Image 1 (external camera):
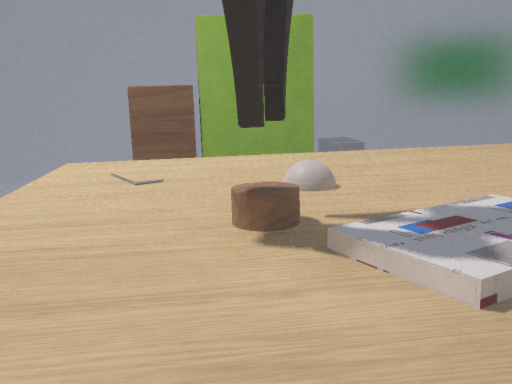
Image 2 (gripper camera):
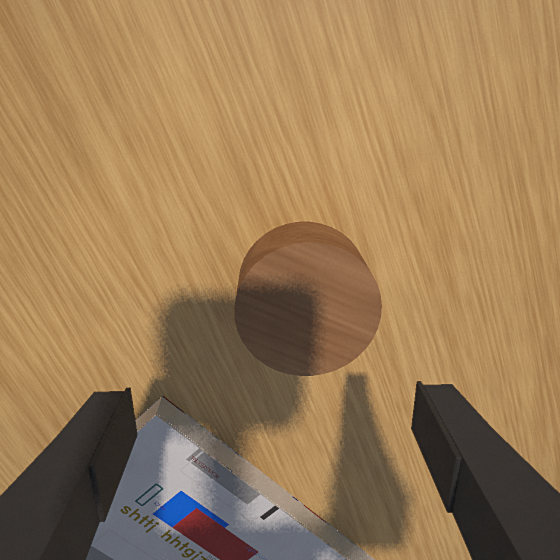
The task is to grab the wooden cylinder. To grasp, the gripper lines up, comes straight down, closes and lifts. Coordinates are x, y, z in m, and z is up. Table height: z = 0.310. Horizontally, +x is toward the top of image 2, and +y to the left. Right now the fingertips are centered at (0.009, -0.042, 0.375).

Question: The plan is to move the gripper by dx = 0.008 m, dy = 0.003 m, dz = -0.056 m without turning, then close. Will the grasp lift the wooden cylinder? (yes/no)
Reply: no
